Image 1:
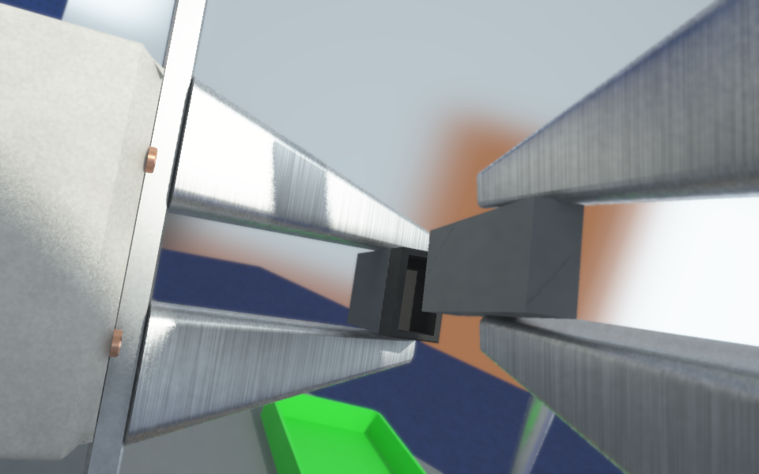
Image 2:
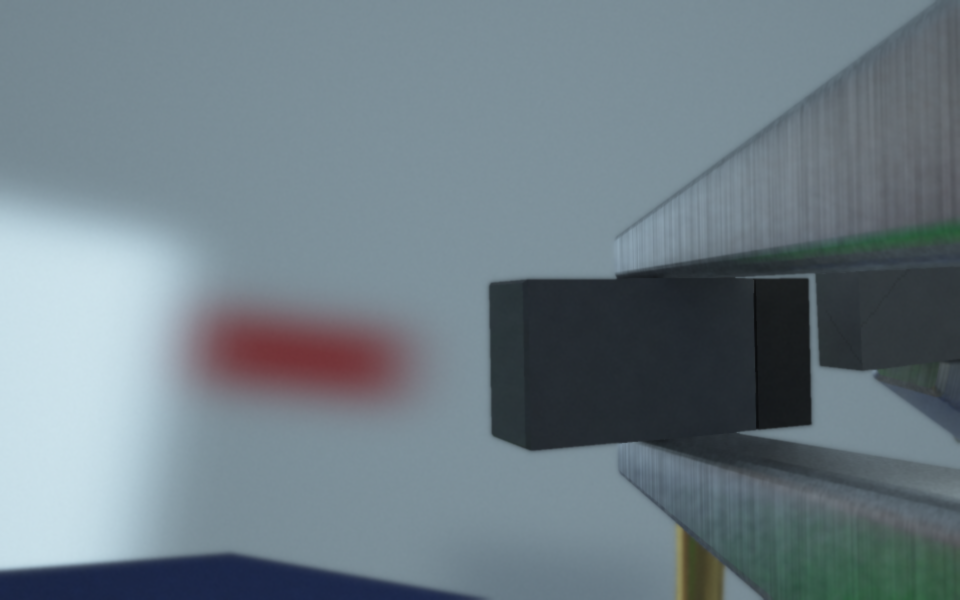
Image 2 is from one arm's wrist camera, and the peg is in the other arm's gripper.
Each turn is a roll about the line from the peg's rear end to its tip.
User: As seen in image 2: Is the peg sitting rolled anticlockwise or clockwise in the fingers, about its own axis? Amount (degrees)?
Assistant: 10° anticlockwise
